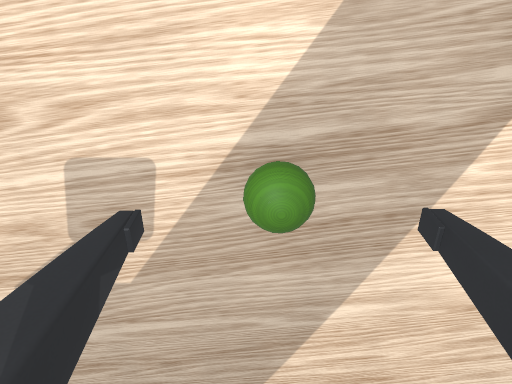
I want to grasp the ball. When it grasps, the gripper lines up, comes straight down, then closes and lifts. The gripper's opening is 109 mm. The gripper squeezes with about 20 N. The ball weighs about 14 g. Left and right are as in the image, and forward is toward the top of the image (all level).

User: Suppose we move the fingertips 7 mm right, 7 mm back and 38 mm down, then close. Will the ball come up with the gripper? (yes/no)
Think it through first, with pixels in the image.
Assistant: Open fingertips: [179, 193] and [399, 191]
Their height above the table: 18 mm
Way in: clear.
The fingers overlap it by 18 mm from their tips.
Width at the pads: 35 mm
Once gripped, the pads press on it about 5° from head-on.
Weight: about 14 g
Center of mass: [279, 197], 3 mm horizontally from the middle of where it's gripped
The pads can hold that.
Answer: yes
